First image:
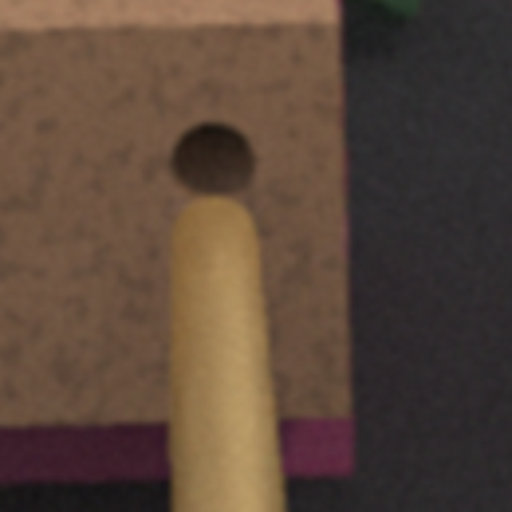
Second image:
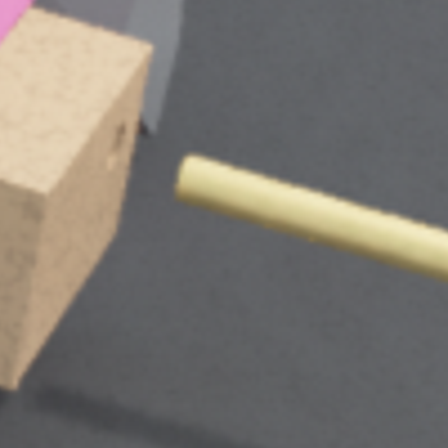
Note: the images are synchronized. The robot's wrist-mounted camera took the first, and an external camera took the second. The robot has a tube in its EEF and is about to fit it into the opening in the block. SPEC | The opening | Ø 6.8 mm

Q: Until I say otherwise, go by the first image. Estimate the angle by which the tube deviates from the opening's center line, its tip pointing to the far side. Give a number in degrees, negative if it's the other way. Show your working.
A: Tip at (214, 240)
30 mm back along its center line: (225, 456)
If it were straight, that would be at (211, 455)
The difference has a component of 0.7 px to the far side
At about 16.87 px/mm, that's 0.7 / 16.87 = 0.0 mm
Its rear end leans asin(0.0 / 30) = 0° that way
So: 0
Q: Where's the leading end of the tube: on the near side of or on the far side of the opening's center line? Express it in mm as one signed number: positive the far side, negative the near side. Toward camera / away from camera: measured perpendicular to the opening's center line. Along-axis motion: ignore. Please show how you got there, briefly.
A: The first image: tip at (214, 240), opening at (212, 164)
The second image: tip at (183, 178), opening at (116, 146)
Let g be the gap along the axis, d the offset away from the first image's camera, and s the offset to the right in the first image
s ≈ 0.1 mm
In the first image it looks 5.2 mm out along the axis: 0.36 g + 0.93 d = 5.2
In the second image it looks 10.0 mm out along the axis: 0.98 g + 0.09 d + 0.16 s = 10.0
Solving: g = 10.0 mm, d = 1.7 mm
So: 1.7
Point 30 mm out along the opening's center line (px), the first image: (210, 346)
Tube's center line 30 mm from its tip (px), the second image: (391, 241)
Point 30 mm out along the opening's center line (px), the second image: (322, 211)
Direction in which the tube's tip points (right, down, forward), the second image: [-0.95, -0.29, 0.11]
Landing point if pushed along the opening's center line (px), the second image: (114, 156)
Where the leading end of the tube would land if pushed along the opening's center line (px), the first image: (214, 186)
